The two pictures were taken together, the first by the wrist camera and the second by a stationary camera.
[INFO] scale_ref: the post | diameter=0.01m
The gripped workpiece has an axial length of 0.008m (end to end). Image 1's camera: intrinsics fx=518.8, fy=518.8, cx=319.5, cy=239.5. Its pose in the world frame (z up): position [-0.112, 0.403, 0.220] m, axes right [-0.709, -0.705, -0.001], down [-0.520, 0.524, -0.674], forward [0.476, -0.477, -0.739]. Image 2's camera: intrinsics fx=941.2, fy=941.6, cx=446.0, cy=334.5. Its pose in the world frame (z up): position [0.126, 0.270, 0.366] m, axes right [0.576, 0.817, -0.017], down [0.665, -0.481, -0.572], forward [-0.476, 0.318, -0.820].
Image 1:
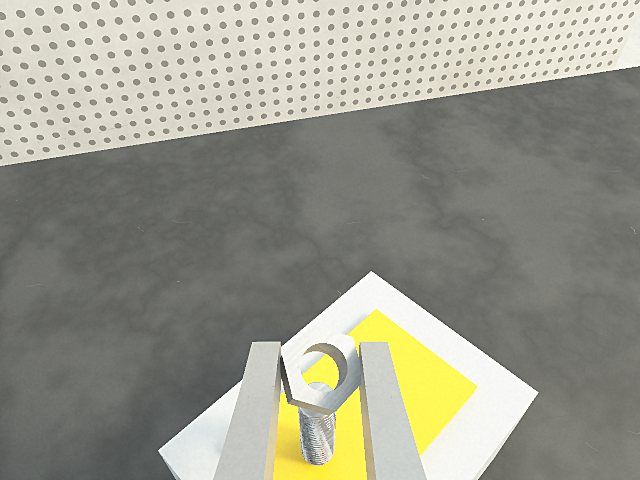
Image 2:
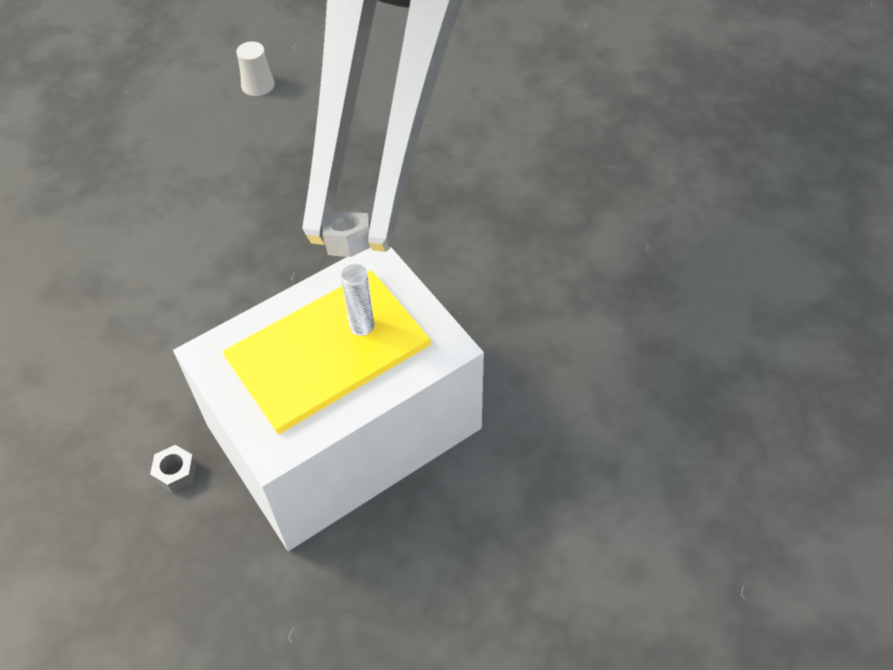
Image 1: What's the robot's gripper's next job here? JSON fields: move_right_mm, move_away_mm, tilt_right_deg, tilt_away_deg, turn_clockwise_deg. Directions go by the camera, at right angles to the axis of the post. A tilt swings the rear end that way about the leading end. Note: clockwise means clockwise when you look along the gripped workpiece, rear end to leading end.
{"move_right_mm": 0.0, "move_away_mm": 1.0, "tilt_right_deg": -11, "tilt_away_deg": 18, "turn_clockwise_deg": 0}
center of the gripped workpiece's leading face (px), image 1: (316, 374)
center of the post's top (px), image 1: (317, 399)
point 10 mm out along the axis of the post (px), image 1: (316, 380)
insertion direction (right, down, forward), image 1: [0.00, 0.67, 0.74]
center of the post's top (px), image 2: (354, 273)
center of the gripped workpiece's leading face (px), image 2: (350, 244)
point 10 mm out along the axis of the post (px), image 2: (351, 255)
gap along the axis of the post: 14.9 mm
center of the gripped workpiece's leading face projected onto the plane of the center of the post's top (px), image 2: (354, 271)
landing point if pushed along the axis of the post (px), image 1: (317, 403)
